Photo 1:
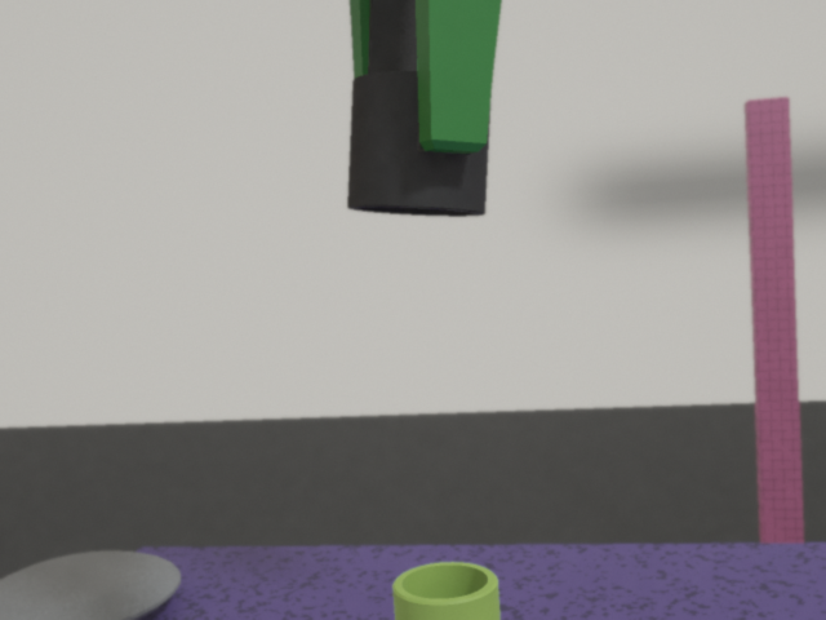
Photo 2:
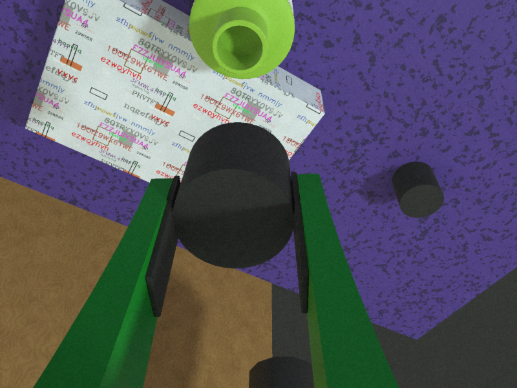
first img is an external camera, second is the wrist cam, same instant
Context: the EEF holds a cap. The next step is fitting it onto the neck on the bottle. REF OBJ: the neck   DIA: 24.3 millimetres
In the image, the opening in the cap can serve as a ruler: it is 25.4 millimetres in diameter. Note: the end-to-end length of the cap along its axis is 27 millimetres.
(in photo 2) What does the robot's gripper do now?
Tilt the cap's tail end 7 degrees farther from the camera, pivoting on its leading end. Shift the cap 3.8 mm left and 1.6 mm closer to the camera. Then slide it straight on.
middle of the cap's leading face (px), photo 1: (416, 211)
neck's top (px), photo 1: (444, 581)
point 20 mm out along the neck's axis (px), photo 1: (439, 496)
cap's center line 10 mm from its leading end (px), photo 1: (418, 165)
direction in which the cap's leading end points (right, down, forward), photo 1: [-0.05, 1.00, 0.05]
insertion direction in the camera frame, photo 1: [0.07, 0.99, 0.09]
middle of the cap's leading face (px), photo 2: (238, 168)
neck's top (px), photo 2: (239, 48)
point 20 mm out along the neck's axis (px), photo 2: (237, 68)
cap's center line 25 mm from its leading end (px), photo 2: (233, 217)
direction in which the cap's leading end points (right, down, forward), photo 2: [0.02, -0.53, 0.85]
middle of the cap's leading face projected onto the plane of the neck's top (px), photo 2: (248, 53)
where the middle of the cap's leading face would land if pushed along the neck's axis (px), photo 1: (442, 588)
